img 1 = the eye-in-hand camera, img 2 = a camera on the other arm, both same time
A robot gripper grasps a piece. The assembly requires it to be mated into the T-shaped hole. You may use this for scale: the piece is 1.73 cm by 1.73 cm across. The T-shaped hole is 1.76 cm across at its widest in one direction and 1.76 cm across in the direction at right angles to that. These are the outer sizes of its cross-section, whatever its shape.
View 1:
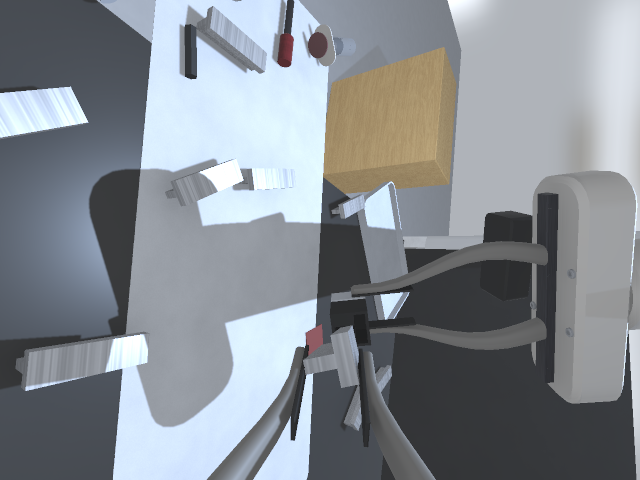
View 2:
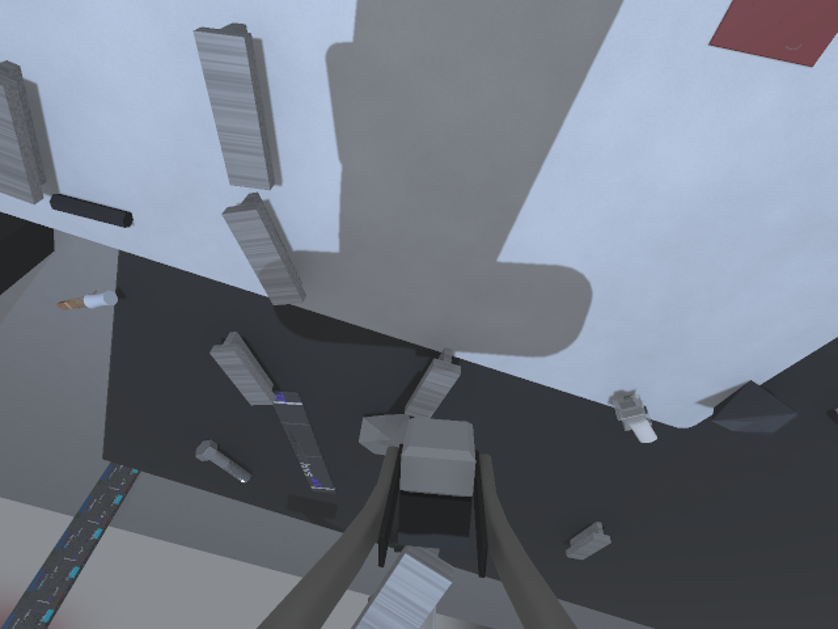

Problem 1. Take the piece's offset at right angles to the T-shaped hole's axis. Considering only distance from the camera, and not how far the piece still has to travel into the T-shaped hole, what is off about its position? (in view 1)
It is too far from the camera
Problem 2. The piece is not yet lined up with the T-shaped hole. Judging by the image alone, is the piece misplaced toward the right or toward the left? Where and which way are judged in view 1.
Toward the left
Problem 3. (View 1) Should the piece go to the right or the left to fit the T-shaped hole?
It should go to the right.
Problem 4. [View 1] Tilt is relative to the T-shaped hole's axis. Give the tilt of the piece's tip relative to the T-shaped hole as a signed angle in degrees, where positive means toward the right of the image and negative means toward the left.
+3°
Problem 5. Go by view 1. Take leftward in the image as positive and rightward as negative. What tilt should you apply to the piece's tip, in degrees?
3°
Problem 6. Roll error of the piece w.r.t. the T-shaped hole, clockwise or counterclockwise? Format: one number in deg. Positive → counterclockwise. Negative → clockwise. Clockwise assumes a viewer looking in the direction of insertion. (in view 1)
+7
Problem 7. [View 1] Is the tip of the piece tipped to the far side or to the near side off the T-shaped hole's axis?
Far side
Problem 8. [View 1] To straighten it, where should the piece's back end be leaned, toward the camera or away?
It should be leaned away from the camera.
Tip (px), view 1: (339, 346)
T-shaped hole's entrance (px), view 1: (350, 330)
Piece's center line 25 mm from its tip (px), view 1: (335, 351)
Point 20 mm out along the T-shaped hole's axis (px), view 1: (351, 350)
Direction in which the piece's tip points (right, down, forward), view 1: [0.12, 0.21, 0.97]
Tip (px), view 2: (432, 548)
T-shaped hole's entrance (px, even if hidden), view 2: (434, 522)
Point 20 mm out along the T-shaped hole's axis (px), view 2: (430, 574)
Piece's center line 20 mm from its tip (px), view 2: (405, 588)
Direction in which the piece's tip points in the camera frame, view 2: [0.47, -0.84, -0.26]
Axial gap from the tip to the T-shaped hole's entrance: 15 mm
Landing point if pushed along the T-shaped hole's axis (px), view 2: (435, 509)
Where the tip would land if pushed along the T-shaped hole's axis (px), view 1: (339, 331)
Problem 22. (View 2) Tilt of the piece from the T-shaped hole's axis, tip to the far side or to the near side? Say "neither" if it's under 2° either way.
neither
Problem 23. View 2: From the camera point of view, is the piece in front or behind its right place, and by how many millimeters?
Behind, 6 mm
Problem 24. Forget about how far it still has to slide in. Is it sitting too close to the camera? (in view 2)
No
